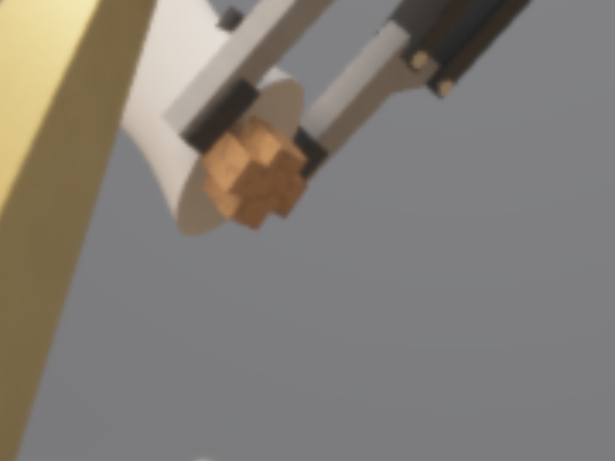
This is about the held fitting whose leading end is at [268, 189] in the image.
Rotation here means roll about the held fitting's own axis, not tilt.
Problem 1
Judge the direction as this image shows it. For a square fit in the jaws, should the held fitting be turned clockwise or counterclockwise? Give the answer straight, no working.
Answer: Clockwise
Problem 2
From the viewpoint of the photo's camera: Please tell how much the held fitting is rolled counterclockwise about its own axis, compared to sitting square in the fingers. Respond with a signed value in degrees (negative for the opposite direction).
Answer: 9
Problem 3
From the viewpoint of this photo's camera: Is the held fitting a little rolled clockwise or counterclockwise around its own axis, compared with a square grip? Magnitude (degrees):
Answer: Counterclockwise, 9°
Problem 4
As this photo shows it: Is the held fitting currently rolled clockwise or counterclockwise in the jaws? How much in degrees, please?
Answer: Counterclockwise, 9°
